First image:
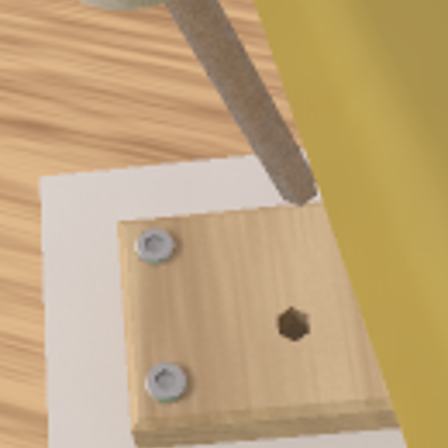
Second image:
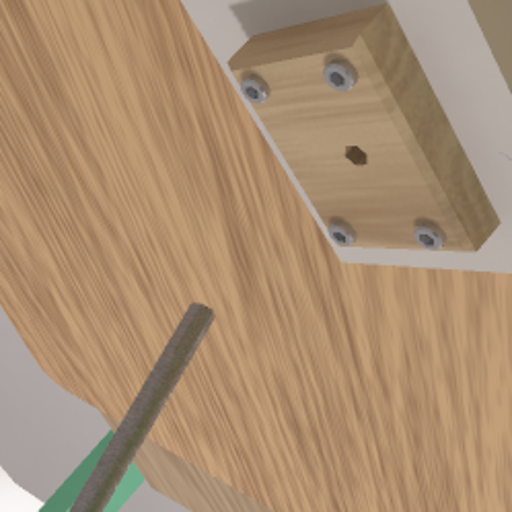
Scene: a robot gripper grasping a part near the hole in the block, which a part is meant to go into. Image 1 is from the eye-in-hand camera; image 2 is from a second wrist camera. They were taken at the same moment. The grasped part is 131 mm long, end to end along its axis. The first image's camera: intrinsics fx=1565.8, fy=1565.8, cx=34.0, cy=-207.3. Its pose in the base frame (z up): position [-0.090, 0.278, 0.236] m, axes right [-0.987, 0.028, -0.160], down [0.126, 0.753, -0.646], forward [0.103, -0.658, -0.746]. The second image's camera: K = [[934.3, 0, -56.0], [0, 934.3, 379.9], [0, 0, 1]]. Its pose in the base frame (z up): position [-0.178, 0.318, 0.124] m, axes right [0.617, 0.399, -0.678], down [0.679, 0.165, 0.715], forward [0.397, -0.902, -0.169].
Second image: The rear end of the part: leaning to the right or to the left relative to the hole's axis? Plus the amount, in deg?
right, 11°

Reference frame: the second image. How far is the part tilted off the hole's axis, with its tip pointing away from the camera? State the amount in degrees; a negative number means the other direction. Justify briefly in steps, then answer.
If it were straight, the part would be seen about 67° from end-on
It's seen about 70° from end-on
Its rear end leans 70 - 67 = 3° further from the camera, so its tip points nearer to the camera
Answer: -3

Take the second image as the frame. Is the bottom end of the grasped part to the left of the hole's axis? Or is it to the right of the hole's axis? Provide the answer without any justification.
left

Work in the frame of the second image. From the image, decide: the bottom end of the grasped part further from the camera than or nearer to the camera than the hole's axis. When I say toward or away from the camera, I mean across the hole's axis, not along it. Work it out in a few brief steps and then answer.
The second image: tip at [204, 308], hole at [356, 155]
The first image: tip at [299, 189], hole at [293, 324]
Let g be the gap along the axis, d the offset away from the second image's camera, and s the offset to the right in the second image
s ≈ -1.8 mm
In the second image it looks 33.0 mm out along the axis: 0.82 g + 0.57 d = 33.0
In the first image it looks 2.2 mm across the axis (right is positive): -0.58 d - 0.81 s = 2.2
Solving: g = 41.1 mm, d = -1.3 mm
Answer: nearer

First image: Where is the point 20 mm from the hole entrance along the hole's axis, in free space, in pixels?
[287, 264]

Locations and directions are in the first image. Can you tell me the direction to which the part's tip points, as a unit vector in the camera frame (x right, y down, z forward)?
[0.34, 0.57, 0.75]

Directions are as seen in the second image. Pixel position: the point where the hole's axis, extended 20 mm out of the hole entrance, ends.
[286, 233]

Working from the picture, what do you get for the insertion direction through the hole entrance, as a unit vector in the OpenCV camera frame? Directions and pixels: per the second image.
[0.68, -0.72, 0.17]

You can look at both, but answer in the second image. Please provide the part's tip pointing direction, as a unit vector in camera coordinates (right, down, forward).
[0.52, -0.84, 0.14]

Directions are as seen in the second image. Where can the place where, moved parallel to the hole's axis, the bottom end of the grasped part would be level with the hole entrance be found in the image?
[350, 145]

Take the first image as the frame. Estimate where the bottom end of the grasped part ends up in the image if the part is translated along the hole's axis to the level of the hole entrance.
[309, 323]

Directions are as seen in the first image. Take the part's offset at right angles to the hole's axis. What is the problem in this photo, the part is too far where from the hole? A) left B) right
B

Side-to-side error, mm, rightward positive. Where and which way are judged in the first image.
2.2 mm

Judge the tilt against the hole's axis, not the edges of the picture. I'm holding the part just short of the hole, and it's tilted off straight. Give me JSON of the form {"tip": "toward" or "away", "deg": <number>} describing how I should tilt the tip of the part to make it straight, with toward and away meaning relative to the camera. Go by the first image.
{"tip": "toward", "deg": 4}

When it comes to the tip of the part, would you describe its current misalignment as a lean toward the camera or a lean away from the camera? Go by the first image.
Away
